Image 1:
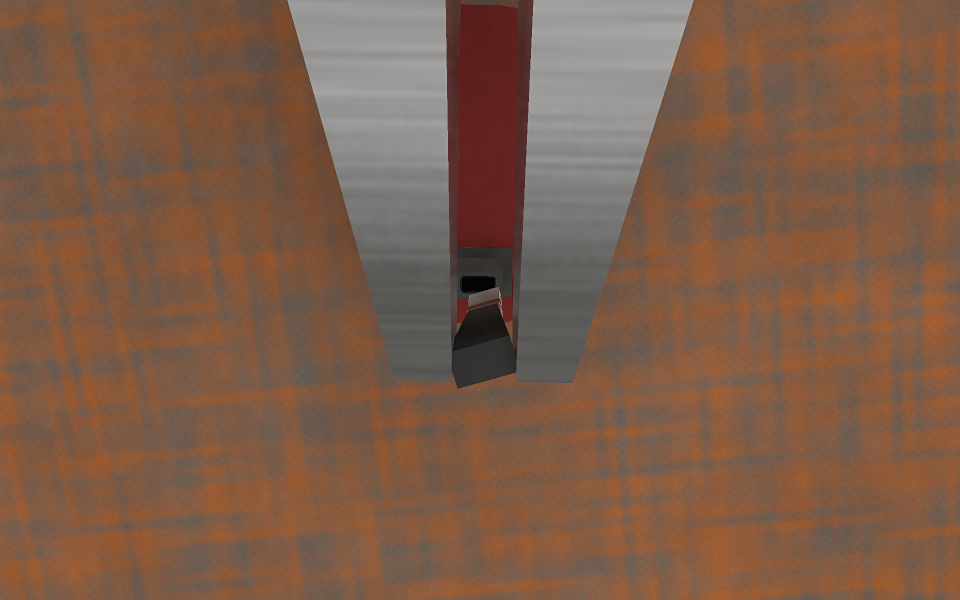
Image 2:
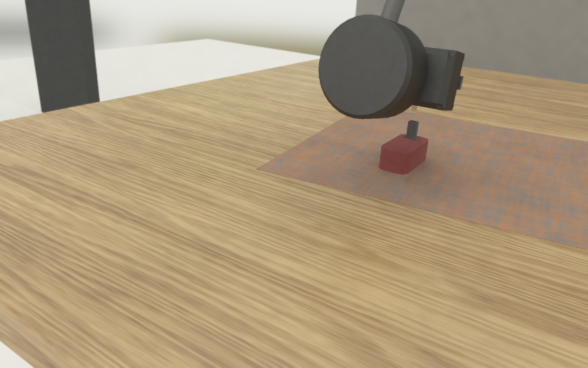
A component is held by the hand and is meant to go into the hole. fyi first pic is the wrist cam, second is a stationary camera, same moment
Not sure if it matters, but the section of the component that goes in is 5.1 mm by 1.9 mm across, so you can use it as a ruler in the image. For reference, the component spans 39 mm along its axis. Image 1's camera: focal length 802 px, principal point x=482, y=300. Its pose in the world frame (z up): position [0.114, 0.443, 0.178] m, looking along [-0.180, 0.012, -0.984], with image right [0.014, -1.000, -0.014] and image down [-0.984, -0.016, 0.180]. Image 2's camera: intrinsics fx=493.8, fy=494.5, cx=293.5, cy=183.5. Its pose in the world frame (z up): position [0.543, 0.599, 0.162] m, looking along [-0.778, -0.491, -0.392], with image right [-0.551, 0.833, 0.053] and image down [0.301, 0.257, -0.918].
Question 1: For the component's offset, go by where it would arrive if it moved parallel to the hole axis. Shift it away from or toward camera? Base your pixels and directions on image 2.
Toward
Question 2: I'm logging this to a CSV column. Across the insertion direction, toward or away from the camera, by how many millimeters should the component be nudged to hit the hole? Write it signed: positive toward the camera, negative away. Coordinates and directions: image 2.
0.6
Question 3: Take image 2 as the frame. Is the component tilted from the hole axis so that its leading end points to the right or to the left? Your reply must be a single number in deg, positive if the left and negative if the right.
0
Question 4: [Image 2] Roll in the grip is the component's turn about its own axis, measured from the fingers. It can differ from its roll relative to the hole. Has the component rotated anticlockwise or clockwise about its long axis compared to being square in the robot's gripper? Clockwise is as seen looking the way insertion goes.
anticlockwise
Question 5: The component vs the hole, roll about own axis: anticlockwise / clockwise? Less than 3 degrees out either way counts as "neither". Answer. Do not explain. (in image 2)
anticlockwise
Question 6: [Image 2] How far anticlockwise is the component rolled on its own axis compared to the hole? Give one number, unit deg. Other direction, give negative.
17
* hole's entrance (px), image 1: x=478, y=284
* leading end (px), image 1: x=485, y=295
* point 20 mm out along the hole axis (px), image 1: x=475, y=305
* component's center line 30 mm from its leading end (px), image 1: x=484, y=342
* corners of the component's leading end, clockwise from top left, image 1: x=468, y=294, x=498, y=286, x=501, y=297, x=472, y=305
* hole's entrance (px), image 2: x=413, y=121
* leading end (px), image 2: x=413, y=110
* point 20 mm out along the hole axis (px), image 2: x=416, y=100
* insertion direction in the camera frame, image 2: [-0.05, 0.92, 0.39]
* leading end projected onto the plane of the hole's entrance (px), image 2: x=412, y=120
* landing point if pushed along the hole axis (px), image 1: x=485, y=285
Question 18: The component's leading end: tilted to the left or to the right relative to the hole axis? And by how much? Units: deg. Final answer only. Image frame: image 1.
0 degrees
